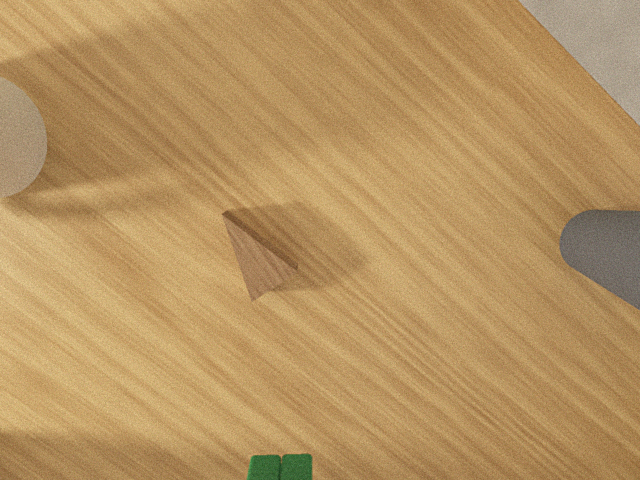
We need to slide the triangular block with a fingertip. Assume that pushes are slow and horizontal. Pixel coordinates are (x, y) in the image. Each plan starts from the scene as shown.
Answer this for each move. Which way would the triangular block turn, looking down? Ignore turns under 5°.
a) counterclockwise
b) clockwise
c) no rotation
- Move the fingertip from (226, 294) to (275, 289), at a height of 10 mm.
a
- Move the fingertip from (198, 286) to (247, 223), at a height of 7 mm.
b
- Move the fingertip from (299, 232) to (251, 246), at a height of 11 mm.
a
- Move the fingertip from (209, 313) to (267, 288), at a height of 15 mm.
a
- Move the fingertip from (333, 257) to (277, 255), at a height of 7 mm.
b
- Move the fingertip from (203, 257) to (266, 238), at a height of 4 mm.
b
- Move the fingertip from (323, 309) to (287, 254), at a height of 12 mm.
a
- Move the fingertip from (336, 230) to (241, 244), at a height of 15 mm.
a
